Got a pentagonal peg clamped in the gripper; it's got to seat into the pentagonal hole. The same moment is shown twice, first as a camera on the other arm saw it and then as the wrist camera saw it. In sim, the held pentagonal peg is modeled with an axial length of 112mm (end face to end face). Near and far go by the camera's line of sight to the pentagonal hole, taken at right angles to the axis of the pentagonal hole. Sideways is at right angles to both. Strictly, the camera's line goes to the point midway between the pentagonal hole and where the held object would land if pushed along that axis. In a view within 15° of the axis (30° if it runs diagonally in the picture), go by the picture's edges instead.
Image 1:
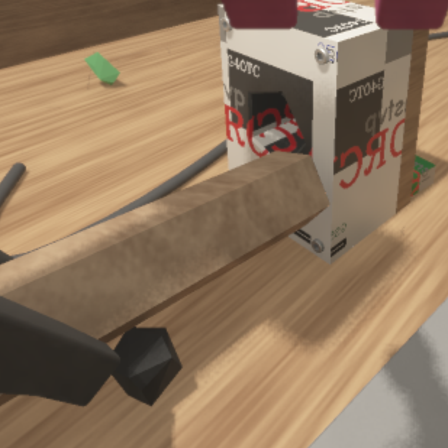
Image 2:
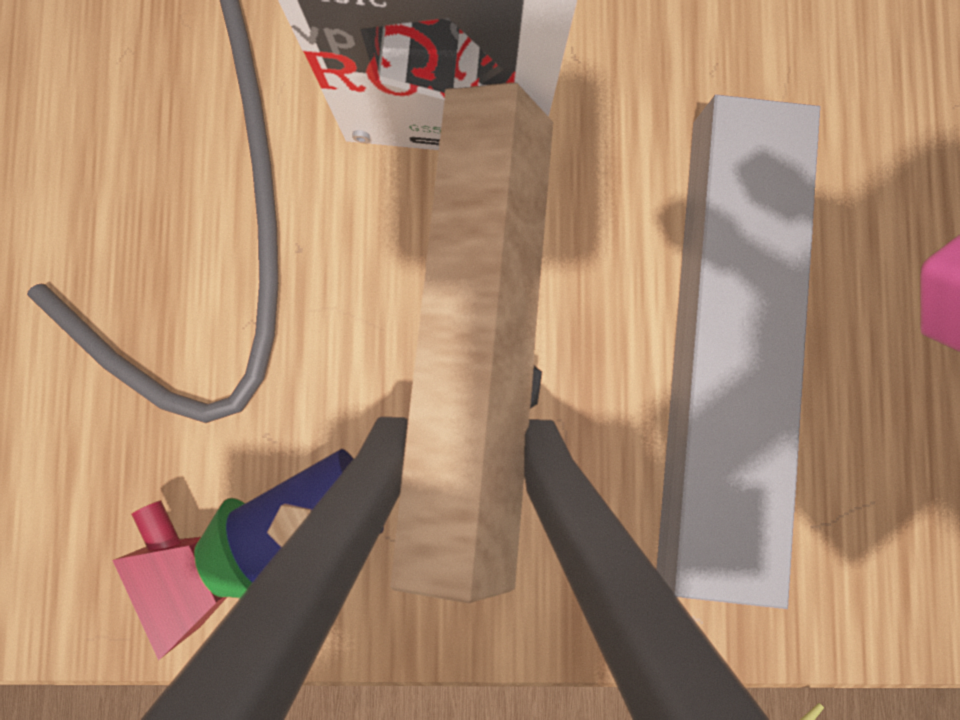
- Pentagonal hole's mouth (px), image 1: (272, 127)
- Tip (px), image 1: (300, 185)
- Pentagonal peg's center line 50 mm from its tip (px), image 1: (168, 251)
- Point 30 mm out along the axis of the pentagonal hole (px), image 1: (199, 160)
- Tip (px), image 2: (494, 113)
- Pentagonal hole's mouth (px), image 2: (428, 62)
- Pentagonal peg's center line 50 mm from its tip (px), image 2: (475, 310)
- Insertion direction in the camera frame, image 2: [0.09, -0.99, 0.08]
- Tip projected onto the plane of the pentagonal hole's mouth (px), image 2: (495, 106)
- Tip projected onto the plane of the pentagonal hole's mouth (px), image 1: (303, 183)
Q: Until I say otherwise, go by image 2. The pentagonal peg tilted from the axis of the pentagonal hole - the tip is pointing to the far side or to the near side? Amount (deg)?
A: Far side, 4°
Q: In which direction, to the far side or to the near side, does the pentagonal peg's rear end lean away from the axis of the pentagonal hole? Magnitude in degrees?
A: Near side, 4°
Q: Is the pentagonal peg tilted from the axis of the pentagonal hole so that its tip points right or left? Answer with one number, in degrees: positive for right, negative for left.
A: 0
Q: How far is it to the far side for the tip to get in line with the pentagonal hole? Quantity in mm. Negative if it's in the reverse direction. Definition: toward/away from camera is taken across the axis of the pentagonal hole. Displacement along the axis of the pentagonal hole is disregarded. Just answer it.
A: -14.8
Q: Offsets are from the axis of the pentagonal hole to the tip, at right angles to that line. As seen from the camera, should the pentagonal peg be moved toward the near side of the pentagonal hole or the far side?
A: near
